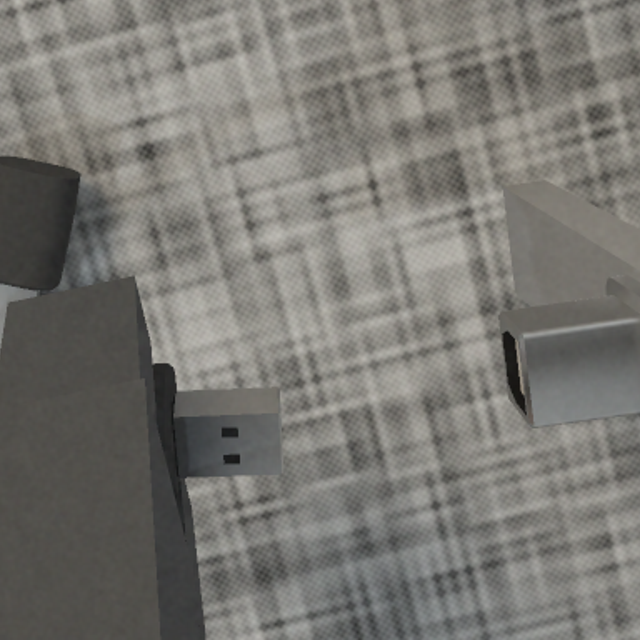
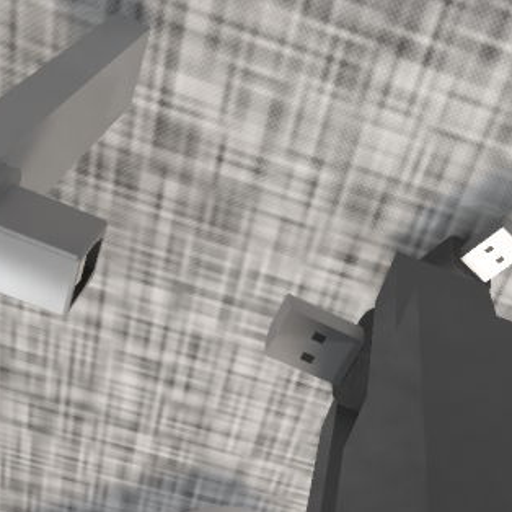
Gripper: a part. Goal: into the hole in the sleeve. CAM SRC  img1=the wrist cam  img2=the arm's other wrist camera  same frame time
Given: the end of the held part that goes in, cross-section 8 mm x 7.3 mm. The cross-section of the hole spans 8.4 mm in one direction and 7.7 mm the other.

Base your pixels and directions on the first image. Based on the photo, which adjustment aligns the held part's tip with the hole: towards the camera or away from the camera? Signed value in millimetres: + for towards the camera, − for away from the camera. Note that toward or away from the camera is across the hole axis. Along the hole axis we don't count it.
2.1
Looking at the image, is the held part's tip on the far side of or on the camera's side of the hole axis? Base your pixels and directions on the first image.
Far side
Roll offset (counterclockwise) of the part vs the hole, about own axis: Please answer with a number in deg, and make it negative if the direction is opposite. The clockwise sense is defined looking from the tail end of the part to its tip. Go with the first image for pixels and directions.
-14
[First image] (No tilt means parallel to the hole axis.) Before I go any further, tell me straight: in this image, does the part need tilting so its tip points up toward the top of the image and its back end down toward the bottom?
Yes
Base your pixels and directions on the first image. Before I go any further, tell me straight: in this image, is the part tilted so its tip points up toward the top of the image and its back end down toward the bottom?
No
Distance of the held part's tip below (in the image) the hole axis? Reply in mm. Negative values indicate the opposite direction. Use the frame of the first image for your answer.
2.6
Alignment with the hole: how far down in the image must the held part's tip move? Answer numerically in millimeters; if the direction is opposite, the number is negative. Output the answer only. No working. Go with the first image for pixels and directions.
-2.6
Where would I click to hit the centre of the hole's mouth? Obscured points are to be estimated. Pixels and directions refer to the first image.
(513, 368)
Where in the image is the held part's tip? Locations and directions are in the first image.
(281, 425)
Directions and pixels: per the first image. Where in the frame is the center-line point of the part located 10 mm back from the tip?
(193, 428)
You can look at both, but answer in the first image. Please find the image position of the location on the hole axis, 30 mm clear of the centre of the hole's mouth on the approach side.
(244, 407)
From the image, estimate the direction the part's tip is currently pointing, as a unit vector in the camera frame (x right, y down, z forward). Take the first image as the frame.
[1.00, -0.05, -0.08]
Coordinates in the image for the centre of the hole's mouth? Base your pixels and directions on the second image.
(87, 269)
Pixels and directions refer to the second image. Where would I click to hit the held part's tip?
(277, 319)
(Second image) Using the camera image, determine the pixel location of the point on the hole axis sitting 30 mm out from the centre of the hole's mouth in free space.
(293, 349)
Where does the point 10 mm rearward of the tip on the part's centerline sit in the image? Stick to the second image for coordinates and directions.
(340, 347)
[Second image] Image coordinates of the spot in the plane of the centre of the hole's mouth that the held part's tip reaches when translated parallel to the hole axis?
(95, 247)
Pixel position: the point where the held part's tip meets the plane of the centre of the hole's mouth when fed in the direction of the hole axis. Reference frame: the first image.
(514, 392)
